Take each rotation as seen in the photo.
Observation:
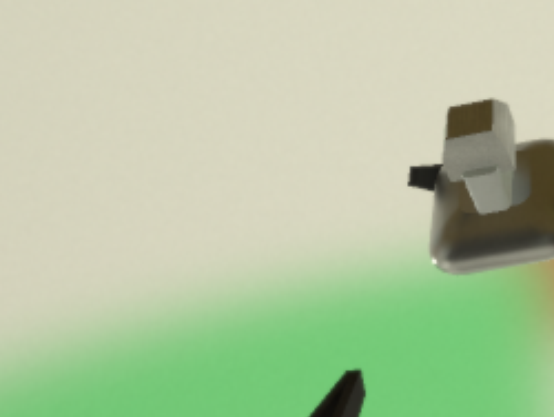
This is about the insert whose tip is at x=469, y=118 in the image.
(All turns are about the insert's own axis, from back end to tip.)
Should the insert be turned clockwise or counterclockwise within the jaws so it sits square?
Clockwise

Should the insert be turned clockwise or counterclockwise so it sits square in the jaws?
Clockwise
